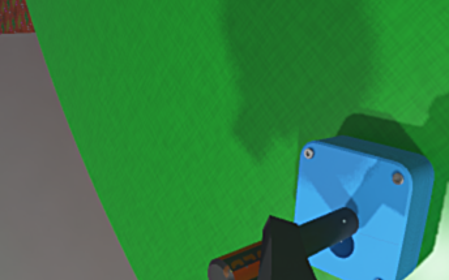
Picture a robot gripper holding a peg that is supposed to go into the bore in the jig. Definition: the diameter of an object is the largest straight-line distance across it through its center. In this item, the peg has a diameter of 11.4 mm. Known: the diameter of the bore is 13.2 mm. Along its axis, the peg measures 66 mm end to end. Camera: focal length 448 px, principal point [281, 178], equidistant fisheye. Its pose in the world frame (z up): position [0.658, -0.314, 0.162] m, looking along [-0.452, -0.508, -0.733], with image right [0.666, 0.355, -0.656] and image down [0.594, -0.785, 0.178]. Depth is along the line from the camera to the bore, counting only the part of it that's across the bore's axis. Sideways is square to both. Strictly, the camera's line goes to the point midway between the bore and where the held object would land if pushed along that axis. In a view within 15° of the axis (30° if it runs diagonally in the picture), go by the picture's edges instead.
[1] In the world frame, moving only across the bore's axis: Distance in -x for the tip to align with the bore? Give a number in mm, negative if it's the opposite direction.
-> -1.0
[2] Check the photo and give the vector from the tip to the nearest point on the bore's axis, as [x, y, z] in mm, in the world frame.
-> [1.0, -12.2, 0.0]
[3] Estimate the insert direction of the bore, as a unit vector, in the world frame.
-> [0.00, 0.00, -1.00]
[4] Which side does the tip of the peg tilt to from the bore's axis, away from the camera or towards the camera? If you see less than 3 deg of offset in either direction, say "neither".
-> neither
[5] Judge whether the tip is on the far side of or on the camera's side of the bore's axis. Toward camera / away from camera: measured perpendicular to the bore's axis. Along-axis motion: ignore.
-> Camera's side
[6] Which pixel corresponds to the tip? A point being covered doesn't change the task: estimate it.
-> [348, 220]
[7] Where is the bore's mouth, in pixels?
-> [340, 242]
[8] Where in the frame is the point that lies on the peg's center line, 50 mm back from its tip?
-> [257, 262]
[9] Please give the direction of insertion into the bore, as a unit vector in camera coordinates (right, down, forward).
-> [0.66, -0.18, 0.73]
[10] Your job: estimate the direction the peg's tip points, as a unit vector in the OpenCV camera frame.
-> [0.66, -0.18, 0.73]
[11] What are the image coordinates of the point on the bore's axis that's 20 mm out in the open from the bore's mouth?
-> [310, 258]
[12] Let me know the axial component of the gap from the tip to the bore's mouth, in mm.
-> 2.9 mm
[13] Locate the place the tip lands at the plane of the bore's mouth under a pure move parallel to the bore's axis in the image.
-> [352, 218]
